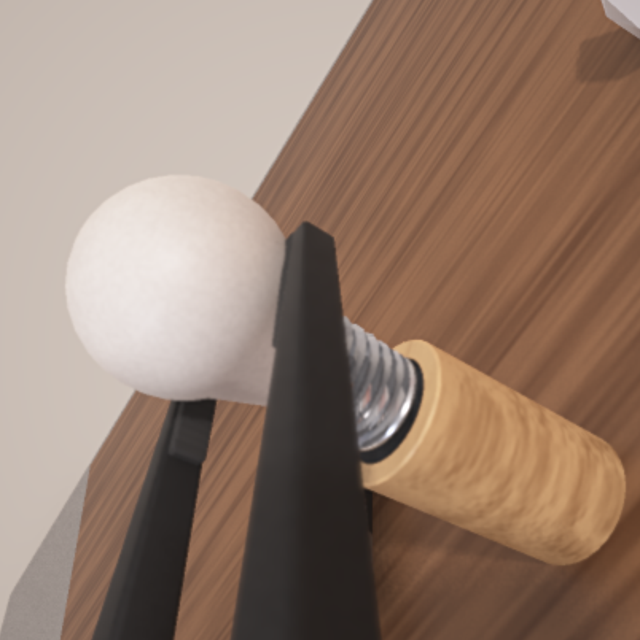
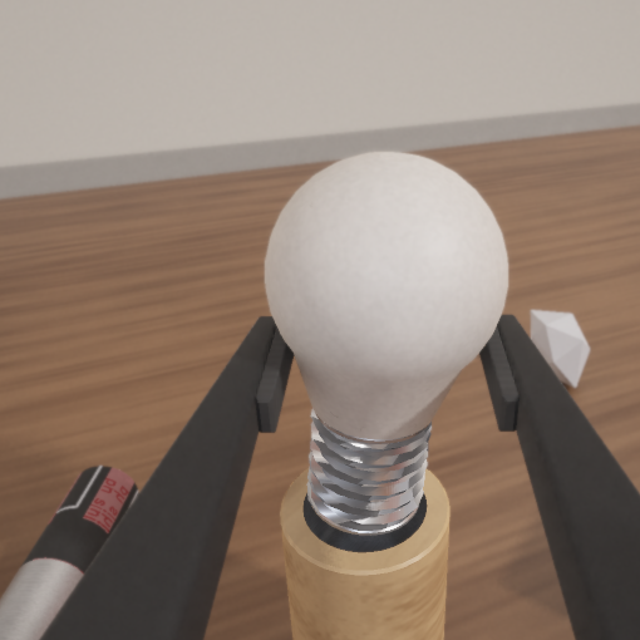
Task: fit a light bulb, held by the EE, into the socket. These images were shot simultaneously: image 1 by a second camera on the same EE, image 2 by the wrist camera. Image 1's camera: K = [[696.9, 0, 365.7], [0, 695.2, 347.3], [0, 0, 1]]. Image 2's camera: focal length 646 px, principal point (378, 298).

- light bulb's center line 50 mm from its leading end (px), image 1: (84, 229)
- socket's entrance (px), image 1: (386, 409)
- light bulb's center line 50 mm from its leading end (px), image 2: (397, 158)
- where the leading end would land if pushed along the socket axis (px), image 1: (385, 405)
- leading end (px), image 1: (381, 403)
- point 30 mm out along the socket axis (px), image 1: (216, 327)
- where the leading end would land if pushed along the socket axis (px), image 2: (364, 499)
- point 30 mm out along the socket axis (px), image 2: (360, 322)

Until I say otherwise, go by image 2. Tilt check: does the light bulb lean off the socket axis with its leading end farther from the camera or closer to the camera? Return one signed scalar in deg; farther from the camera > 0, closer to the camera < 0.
1
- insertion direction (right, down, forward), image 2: [0.01, 0.90, 0.44]
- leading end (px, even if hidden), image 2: (364, 494)
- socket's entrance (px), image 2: (365, 503)
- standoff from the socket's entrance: 0.9 mm

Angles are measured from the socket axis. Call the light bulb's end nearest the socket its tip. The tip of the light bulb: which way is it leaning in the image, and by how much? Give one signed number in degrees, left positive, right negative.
6°

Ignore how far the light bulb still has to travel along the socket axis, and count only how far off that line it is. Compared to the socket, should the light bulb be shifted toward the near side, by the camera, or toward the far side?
Toward the near side, 0.9 mm.

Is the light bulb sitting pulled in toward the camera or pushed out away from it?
Pushed out away from the camera, 0.9 mm.
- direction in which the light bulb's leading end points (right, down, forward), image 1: [0.73, 0.47, 0.49]
